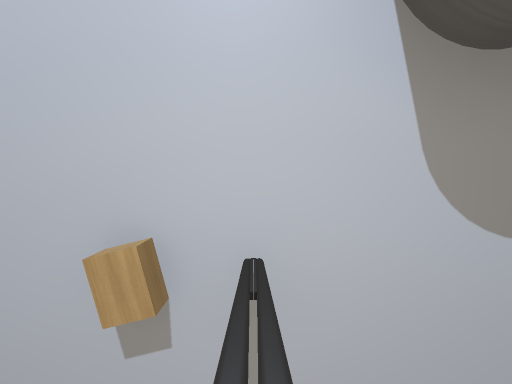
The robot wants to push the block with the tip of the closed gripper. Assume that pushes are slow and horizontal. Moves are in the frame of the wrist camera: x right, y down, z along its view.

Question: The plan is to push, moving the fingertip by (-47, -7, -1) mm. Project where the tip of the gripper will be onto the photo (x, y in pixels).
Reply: (137, 245)

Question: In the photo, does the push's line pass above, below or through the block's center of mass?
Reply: Above it

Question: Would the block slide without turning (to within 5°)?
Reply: No

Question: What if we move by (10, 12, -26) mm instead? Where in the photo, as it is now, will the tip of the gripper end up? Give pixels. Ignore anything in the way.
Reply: (285, 332)

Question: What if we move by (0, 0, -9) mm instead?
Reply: (253, 269)
